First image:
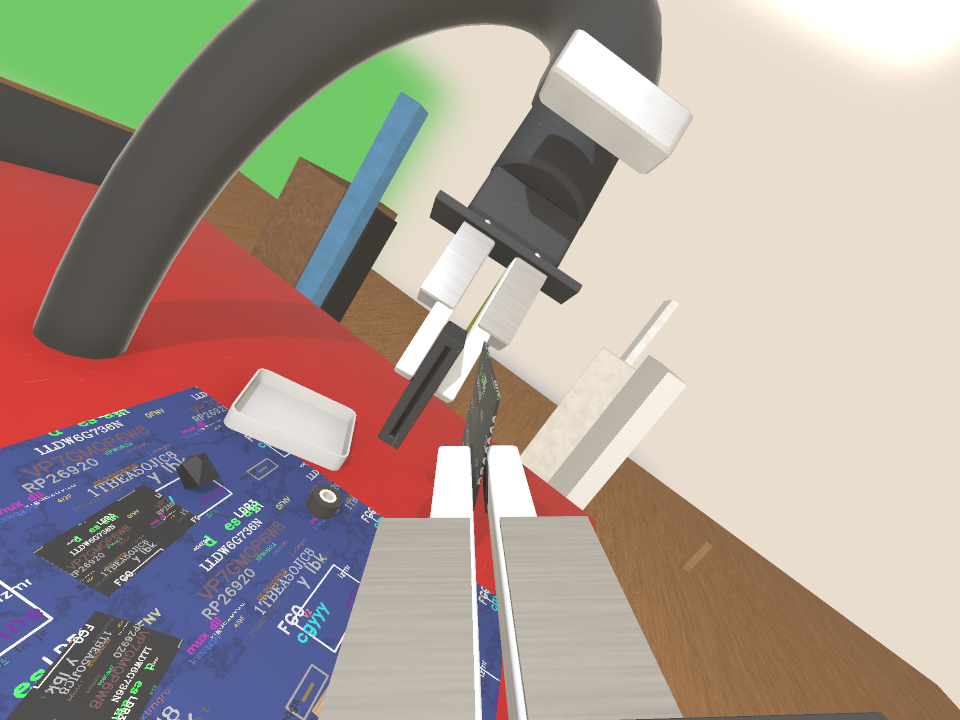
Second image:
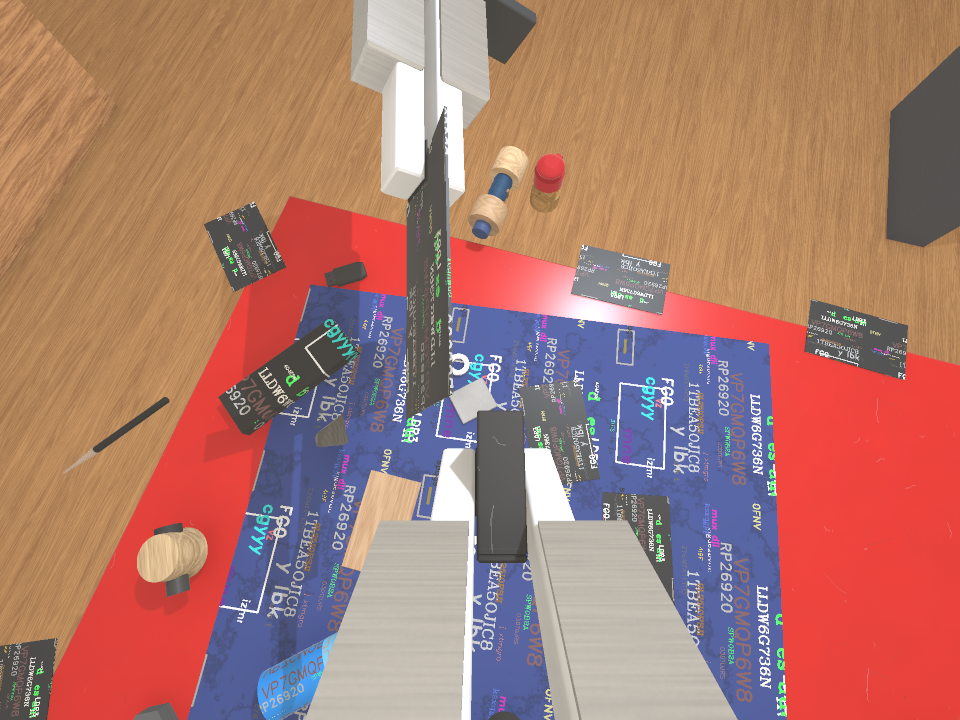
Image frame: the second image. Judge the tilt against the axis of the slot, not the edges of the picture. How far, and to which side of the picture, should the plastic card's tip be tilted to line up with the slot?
2° to the left

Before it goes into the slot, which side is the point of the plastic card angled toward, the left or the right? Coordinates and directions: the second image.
It's angled toward the right.

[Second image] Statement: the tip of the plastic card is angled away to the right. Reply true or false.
true

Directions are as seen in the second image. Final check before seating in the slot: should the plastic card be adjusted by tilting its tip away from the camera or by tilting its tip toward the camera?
It should be adjusted by tilting its tip 3° toward the camera.

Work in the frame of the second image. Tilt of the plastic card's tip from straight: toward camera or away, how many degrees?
Away, 3°

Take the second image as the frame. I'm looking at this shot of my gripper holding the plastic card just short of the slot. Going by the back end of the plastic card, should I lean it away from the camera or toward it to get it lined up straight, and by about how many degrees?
Away from the camera, 3°

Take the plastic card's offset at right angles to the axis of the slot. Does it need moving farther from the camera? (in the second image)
Yes.

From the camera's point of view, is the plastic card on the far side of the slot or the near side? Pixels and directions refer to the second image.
The near side

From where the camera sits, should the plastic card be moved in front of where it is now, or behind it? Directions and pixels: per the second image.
behind

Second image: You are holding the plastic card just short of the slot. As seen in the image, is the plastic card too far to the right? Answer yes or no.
No

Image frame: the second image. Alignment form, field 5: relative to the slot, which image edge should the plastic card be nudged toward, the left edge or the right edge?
Right edge
